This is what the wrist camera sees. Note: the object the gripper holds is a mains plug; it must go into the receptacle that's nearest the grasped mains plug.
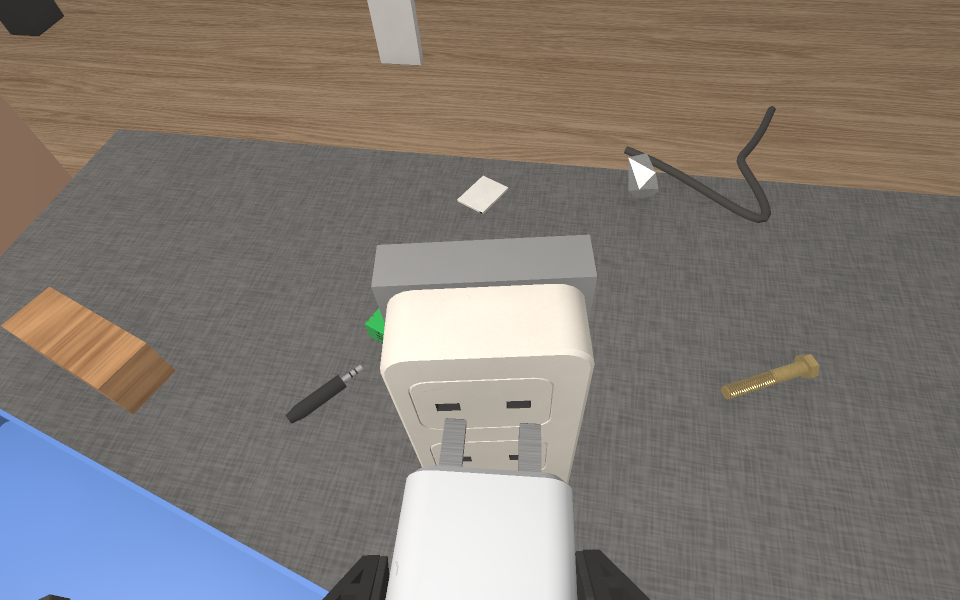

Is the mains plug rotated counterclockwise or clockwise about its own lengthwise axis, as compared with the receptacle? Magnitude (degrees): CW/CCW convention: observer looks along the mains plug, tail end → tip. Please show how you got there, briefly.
Across its tip, its midline runs from [445, 420] to [540, 426]
Matched to the receptacle, that would run from [445, 422] to [540, 425]
So it's rolled about 3° clockwise
=> 3° clockwise
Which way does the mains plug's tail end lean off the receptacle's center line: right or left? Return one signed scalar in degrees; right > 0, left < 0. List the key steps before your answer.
Tip at [492, 423]
30 mm back along its center line: [486, 525]
If it were straight, that would be at [495, 530]
The difference has a component of 8.9 px left
At about 3.82 px/mm, that's 8.9 / 3.82 = 2.3 mm
Its tail end leans asin(2.3 / 30) = 4° that way, so its tip points right
=> -4
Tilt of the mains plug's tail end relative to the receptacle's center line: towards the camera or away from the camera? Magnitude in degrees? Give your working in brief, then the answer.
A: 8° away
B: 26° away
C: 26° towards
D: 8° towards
Tip at [492, 423]
30 mm back along its center line: [486, 525]
If it were straight, that would be at [495, 530]
The difference has a component of 3.8 px towards the camera
At about 0.95 px/mm, that's 3.8 / 0.95 = 4.0 mm
Its tail end leans asin(4.0 / 30) = 8° that way, so its tip points away from the camera
=> D
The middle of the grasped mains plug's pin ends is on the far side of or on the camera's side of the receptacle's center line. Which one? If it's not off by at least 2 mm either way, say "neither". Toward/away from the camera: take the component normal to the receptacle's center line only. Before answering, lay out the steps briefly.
Tip at [492, 423], receptacle at [483, 405]
Gap along the axis ≈ 7.8 mm
Pushed straight in, it lands at [492, 399]
Its miss has a component of 6.0 px towards the camera
Scale that way ≈ 1.41 px/mm
Offset = 6.0 / 1.41 = 4.3 mm
=> Camera's side
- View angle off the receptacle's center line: 65°
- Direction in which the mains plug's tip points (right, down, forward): [0.07, -0.72, 0.69]
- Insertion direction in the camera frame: [-0.01, -0.81, 0.59]
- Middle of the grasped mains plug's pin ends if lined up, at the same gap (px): [483, 429]
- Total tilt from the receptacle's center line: 9°
